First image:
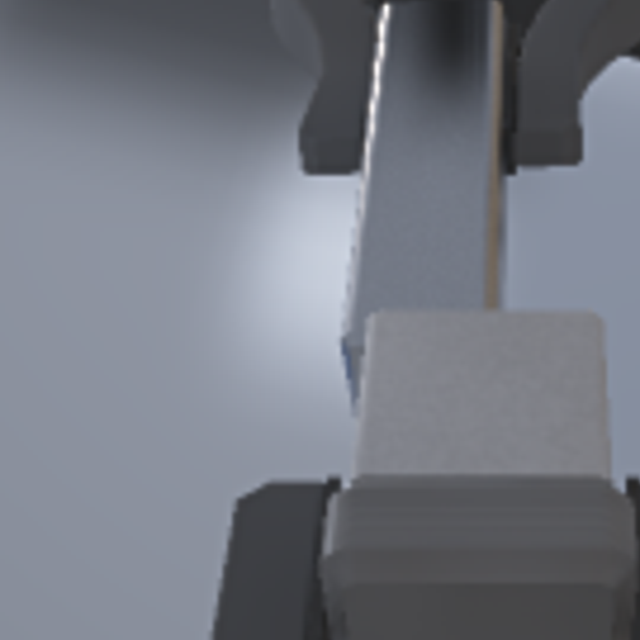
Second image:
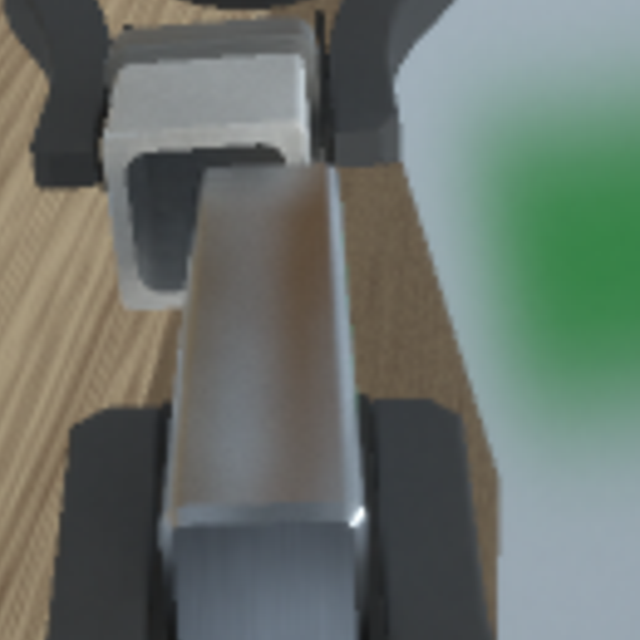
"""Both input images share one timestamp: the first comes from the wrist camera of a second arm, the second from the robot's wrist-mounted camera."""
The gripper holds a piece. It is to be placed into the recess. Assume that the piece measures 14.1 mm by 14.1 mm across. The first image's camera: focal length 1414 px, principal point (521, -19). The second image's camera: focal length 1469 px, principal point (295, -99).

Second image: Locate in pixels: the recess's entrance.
(211, 219)
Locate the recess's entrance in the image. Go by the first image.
(487, 382)
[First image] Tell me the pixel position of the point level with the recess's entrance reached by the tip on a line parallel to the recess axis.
(423, 388)
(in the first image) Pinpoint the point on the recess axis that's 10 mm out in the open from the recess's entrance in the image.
(489, 296)
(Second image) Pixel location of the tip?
(269, 223)
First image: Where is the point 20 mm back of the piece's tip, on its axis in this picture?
(434, 224)
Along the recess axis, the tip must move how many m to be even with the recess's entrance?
0.000 m
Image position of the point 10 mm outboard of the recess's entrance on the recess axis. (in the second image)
(206, 274)
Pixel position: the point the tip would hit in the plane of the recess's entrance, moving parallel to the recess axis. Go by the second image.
(269, 222)
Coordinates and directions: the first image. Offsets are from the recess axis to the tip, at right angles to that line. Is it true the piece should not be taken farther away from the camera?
Yes
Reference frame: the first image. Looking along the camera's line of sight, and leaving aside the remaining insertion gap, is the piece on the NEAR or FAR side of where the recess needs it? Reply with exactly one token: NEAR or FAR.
FAR
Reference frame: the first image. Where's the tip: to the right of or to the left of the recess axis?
left
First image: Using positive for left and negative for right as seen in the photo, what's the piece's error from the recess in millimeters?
+6 mm
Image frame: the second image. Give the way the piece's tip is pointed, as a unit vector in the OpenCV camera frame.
[-0.01, -0.31, 0.95]
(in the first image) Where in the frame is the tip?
(423, 386)
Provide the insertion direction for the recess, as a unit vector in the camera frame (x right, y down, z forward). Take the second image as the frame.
[-0.01, -0.31, 0.95]
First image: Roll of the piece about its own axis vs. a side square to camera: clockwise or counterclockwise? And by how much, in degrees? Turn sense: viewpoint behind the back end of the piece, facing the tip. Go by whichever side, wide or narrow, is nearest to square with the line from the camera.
8° clockwise
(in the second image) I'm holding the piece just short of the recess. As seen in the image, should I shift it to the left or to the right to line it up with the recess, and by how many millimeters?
To the left, 6 mm
